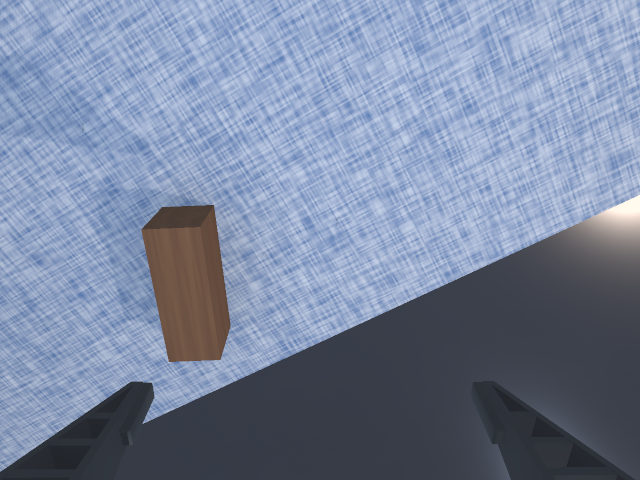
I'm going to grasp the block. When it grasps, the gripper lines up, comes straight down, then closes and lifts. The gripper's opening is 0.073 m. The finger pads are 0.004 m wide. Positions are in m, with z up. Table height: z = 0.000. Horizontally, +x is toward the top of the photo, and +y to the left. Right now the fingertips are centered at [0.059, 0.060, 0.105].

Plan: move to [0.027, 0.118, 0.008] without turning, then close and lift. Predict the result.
It's held firmly, and lifts cleanly.
